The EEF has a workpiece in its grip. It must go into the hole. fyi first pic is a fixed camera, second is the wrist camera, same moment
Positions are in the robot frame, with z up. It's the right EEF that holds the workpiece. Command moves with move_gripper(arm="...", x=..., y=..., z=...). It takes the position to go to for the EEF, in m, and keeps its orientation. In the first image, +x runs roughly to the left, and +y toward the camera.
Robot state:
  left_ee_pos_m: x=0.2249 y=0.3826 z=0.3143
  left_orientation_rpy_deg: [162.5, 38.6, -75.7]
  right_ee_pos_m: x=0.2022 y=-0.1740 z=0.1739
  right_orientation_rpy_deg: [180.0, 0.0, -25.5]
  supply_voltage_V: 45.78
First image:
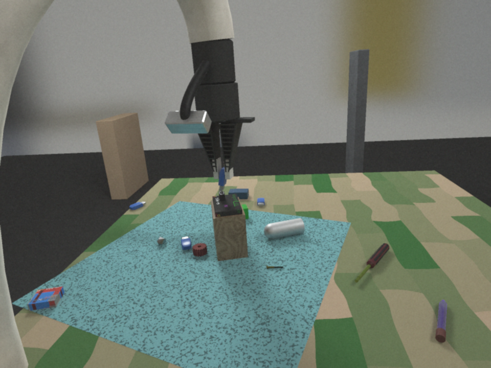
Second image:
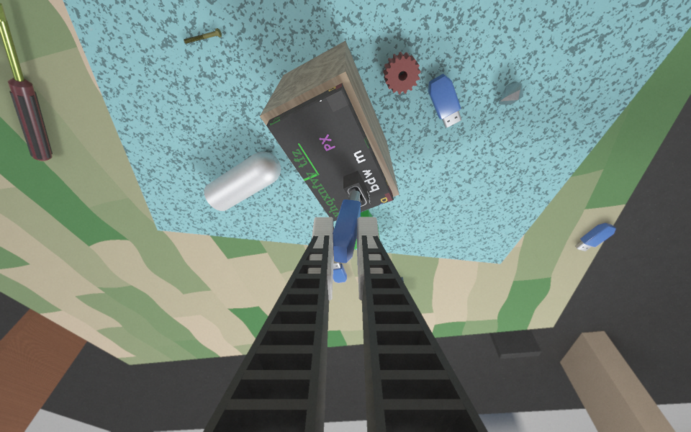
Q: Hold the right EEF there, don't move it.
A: move_gripper(arm="right", x=0.2022, y=-0.1740, z=0.1739)
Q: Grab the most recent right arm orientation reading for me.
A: [180.0, 0.0, -25.5]
